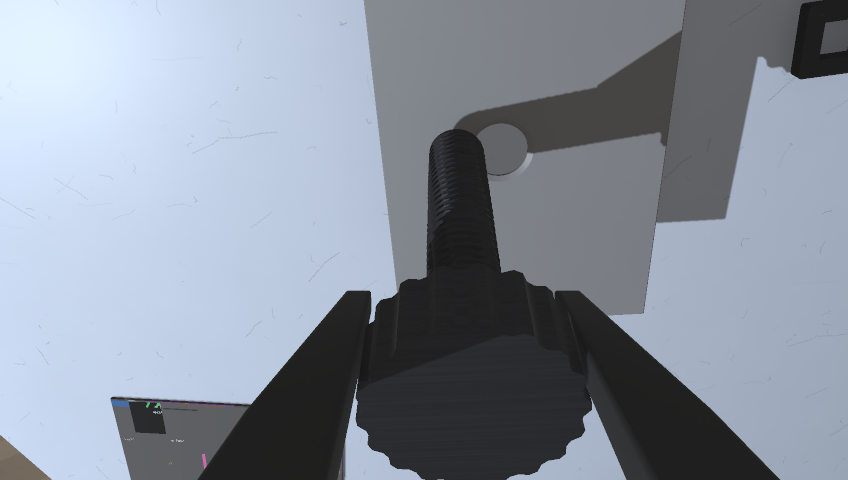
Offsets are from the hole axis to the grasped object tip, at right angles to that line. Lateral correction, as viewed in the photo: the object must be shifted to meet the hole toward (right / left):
Right
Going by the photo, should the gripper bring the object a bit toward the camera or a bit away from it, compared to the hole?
A bit away from the camera, 6 mm.
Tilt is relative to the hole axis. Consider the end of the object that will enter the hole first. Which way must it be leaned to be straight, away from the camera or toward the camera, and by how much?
Away from the camera, 4°
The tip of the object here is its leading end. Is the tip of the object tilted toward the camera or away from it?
toward
